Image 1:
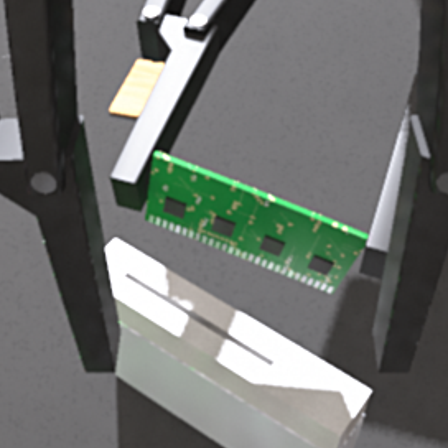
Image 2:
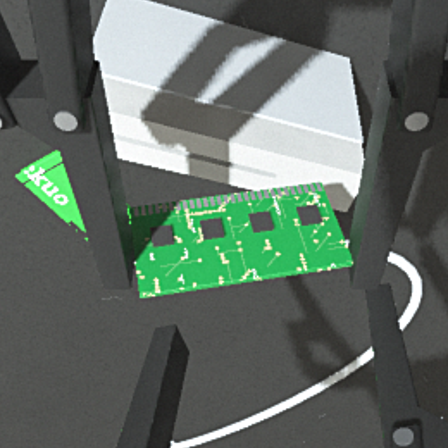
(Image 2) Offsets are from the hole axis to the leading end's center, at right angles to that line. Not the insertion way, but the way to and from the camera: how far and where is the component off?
9.3 mm too close to the camera
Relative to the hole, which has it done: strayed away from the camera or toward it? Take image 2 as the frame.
toward
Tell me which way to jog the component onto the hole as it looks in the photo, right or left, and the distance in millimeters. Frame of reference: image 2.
Left, 11.1 millimeters
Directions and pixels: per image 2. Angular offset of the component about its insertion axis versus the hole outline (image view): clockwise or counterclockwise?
counterclockwise
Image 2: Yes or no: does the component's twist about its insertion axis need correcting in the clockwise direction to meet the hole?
Yes
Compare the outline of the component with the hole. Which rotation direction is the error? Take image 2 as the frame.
Counterclockwise
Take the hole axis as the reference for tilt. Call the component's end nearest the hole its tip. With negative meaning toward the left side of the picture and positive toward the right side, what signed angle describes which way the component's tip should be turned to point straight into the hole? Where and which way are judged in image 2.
+13°
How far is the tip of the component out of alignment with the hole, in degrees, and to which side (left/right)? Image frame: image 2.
13 degrees, left
